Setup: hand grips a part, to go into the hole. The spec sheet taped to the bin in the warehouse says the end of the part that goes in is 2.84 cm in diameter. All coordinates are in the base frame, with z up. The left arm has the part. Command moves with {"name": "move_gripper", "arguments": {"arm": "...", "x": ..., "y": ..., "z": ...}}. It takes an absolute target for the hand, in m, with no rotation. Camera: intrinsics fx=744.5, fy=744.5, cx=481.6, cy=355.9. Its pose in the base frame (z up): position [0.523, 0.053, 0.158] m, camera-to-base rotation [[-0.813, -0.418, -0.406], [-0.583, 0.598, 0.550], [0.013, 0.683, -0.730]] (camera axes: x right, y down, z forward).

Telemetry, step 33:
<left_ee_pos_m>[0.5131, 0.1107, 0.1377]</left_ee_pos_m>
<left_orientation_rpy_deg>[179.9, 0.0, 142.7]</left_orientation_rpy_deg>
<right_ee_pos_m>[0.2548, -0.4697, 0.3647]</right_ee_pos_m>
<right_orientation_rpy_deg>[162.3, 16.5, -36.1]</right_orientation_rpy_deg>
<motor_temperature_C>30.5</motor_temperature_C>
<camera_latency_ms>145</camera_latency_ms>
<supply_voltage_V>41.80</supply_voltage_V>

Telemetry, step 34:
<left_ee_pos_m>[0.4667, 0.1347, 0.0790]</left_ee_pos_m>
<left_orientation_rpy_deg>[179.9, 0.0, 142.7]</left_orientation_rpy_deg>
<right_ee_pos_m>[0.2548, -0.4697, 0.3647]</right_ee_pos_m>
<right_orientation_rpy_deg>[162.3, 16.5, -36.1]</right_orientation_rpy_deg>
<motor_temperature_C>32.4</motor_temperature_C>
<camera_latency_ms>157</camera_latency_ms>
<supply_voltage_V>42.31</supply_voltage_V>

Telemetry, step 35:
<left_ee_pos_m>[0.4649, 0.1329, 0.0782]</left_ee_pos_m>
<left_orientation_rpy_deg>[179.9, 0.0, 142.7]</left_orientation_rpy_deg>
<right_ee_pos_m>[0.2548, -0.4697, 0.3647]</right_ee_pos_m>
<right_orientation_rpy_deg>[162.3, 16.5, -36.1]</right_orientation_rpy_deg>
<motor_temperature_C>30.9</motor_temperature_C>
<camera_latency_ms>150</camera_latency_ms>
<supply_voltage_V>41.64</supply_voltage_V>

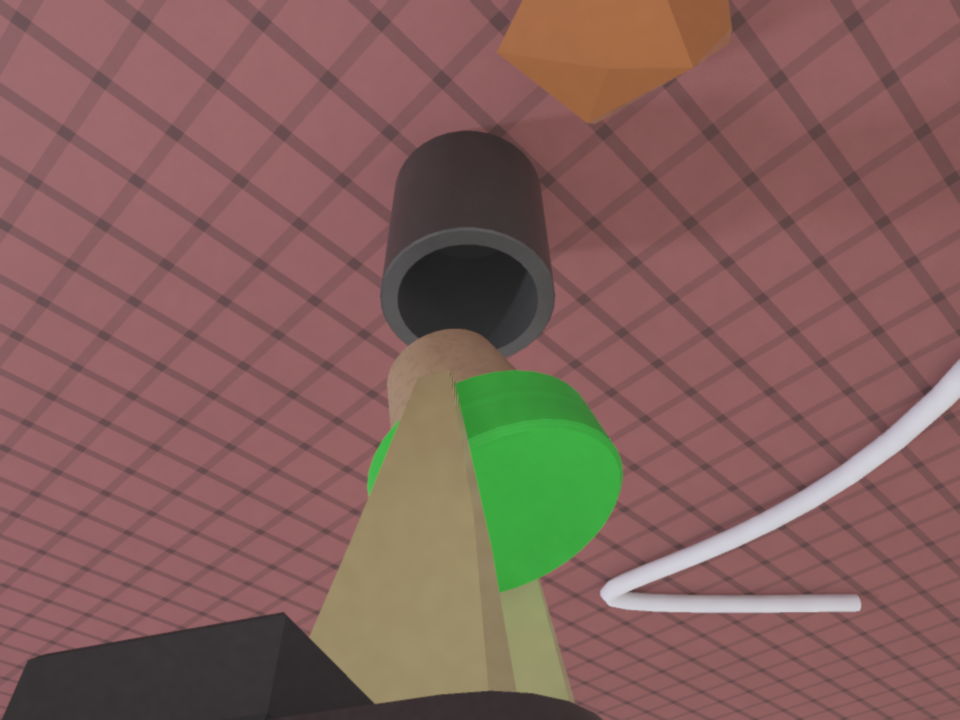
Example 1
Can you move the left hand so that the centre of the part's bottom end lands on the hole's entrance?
{"name": "move_gripper", "arguments": {"arm": "left", "x": 0.4637, "y": 0.1265, "z": 0.0615}}
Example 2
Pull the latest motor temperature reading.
30.9 C
